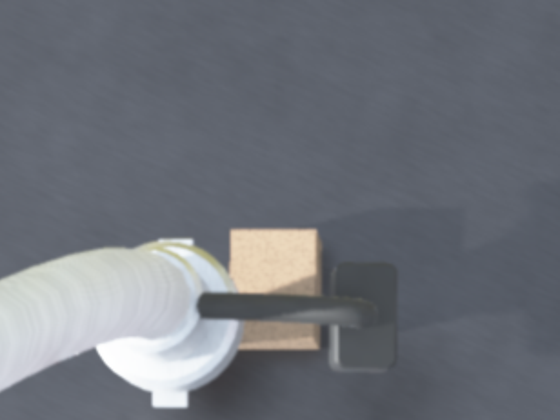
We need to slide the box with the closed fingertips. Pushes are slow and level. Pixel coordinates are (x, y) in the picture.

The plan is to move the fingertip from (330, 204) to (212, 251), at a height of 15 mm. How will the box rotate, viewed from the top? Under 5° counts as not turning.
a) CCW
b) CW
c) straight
a
